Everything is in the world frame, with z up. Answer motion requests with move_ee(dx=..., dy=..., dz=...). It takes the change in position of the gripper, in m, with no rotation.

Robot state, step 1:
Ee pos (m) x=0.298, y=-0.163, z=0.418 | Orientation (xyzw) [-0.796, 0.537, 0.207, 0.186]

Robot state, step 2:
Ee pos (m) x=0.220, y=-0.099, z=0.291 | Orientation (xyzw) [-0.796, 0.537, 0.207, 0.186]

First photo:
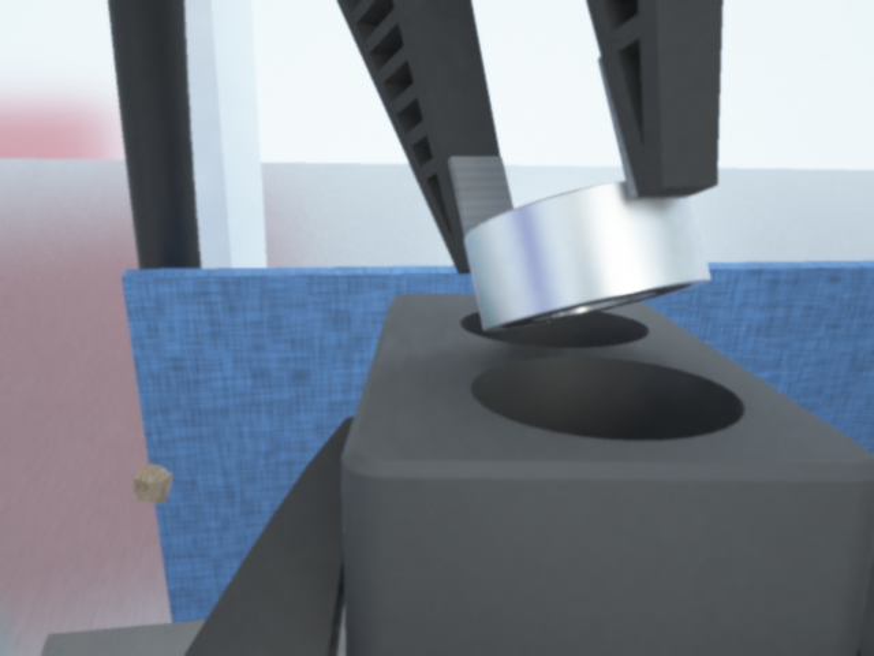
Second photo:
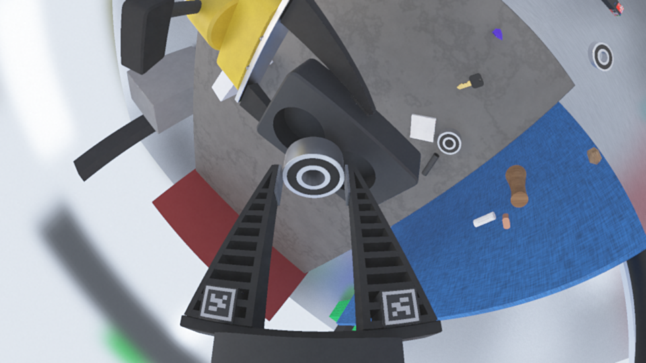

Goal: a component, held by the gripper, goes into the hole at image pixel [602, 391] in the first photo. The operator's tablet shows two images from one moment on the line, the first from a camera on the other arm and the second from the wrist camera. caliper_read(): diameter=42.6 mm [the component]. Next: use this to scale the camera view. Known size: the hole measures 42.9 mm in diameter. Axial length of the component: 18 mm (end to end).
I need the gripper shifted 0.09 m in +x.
move_ee(dx=0.090, dy=0.000, dz=0.000)
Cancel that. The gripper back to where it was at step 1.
move_ee(dx=0.078, dy=-0.064, dz=0.127)
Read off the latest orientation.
[-0.796, 0.537, 0.207, 0.186]
